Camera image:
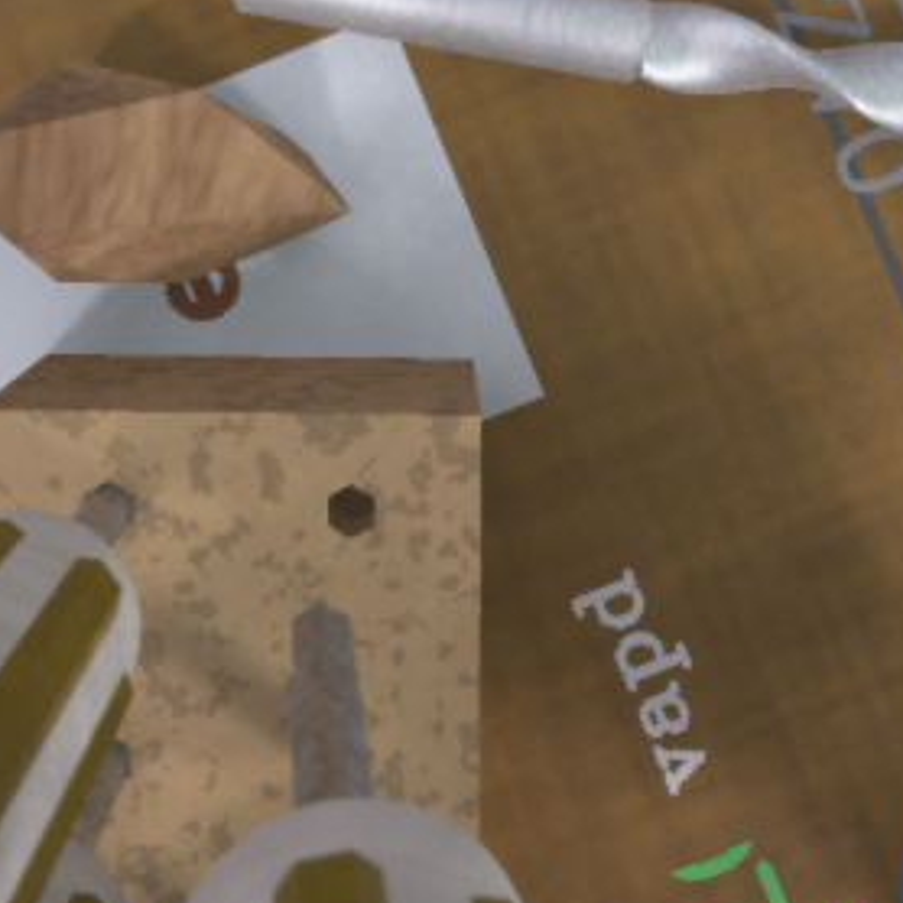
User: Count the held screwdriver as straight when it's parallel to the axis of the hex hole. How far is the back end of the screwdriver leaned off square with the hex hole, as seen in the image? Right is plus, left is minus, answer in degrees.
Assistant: 7.4°
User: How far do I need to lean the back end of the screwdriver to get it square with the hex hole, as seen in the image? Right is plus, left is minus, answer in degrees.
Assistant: -7.4°
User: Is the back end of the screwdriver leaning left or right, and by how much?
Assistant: Right, 7.4°
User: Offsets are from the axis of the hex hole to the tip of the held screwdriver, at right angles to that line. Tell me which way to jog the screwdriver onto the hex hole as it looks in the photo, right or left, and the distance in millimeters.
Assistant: Right, 0.8 millimeters
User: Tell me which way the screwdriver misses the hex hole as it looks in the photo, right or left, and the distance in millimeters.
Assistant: Left, 0.8 millimeters
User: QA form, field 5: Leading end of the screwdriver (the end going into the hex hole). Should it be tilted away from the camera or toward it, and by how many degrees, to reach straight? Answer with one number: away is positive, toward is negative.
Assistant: 3.8°
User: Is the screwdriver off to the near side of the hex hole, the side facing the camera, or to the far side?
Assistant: near
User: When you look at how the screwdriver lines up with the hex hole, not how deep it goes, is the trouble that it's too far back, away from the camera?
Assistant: No
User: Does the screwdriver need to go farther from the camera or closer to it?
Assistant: Farther from the camera, by 3.4 mm.
